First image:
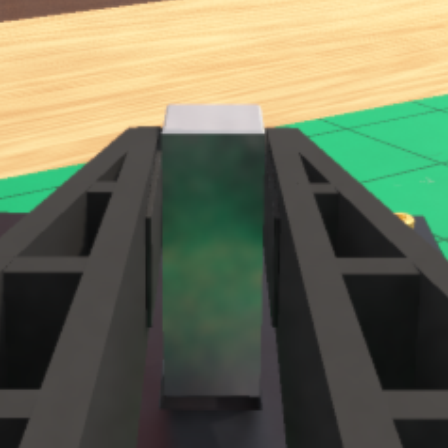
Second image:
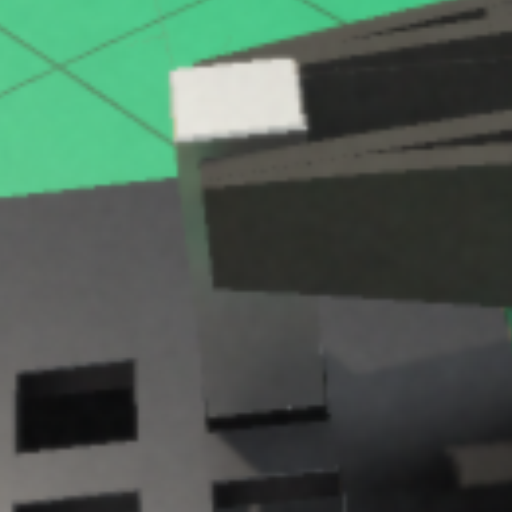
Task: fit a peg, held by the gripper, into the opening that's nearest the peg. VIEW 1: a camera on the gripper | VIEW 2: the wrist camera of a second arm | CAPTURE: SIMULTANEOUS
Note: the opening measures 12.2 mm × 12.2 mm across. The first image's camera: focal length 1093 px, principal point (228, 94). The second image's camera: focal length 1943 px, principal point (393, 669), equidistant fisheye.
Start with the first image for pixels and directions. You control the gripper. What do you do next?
It's lined up and straight, so guide it straight in.
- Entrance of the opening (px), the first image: (210, 383)
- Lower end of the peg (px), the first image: (211, 374)
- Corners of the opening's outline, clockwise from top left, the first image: (164, 359), (257, 360), (261, 409), (159, 408)
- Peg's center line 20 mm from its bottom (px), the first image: (212, 226)
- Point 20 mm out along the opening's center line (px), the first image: (212, 235)
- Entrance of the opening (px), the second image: (264, 384)
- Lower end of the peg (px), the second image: (262, 374)
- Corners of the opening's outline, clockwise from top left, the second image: (201, 351), (319, 339), (330, 418), (207, 431)
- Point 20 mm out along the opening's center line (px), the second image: (250, 228)
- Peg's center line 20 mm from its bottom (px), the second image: (247, 217)
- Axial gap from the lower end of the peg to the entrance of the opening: 1.2 mm
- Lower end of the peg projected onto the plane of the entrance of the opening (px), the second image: (263, 383)
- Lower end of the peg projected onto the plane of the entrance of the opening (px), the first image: (211, 382)
